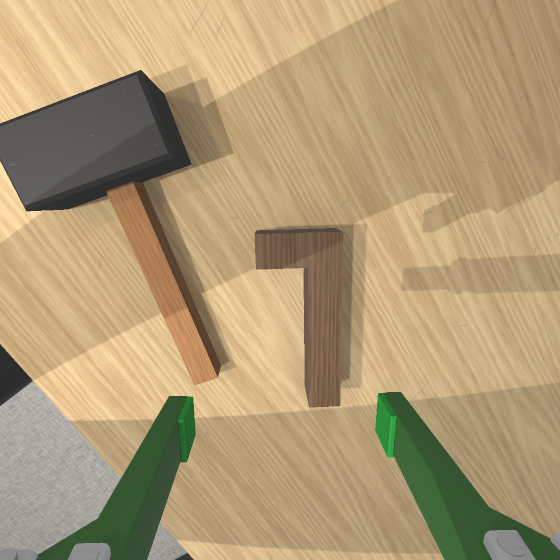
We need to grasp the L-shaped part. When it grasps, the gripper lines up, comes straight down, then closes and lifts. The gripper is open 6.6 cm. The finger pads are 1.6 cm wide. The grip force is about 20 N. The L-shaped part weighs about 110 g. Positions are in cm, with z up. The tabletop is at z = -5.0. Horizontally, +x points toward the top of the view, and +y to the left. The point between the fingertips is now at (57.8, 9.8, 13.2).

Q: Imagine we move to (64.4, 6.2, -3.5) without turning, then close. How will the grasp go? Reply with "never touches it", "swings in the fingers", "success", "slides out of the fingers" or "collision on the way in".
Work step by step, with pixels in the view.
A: Open fingertips: (280, 211) and (361, 211)
Their height above the table: 1.5 cm
Way in: clear.
Between the pads: nothing. They close 0.6 cm to the side of it.
Answer: never touches it
